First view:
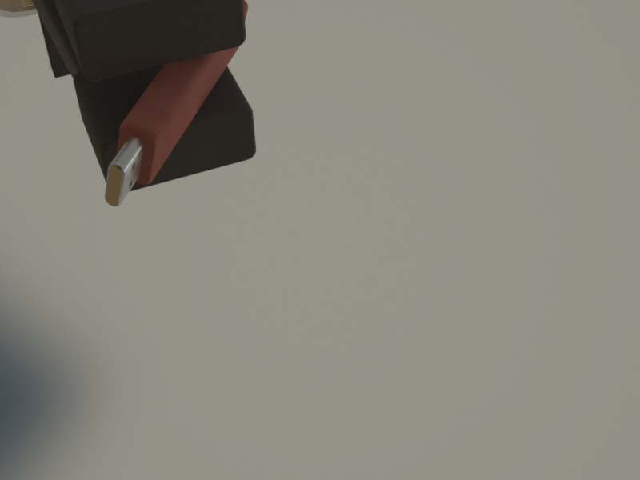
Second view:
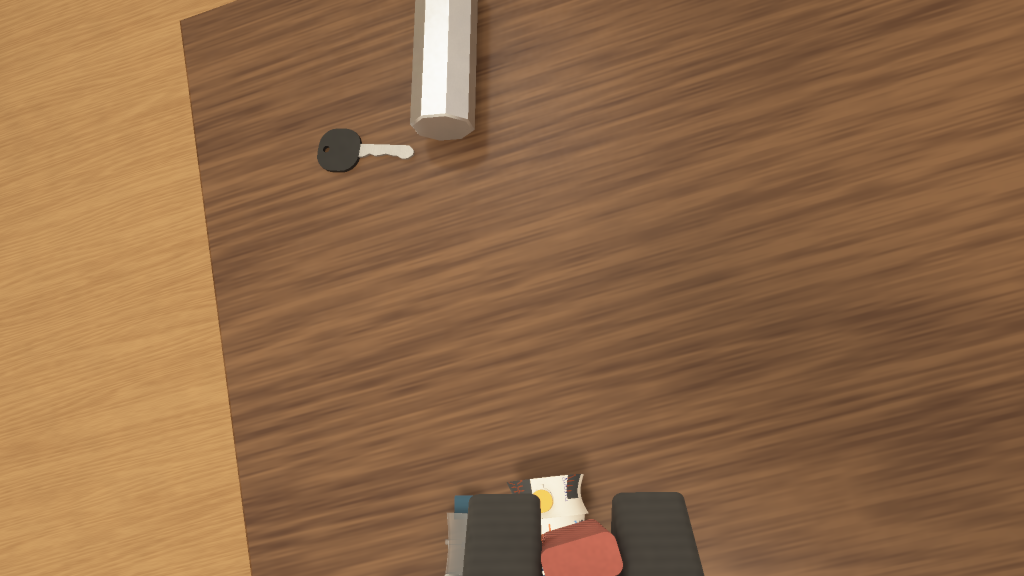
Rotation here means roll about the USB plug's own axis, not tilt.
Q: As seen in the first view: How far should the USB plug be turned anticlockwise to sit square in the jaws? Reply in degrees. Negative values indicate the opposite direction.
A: 15

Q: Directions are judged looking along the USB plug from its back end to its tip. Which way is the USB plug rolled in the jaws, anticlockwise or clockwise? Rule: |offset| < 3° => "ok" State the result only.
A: anticlockwise

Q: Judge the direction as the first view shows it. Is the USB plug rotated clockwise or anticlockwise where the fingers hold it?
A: clockwise
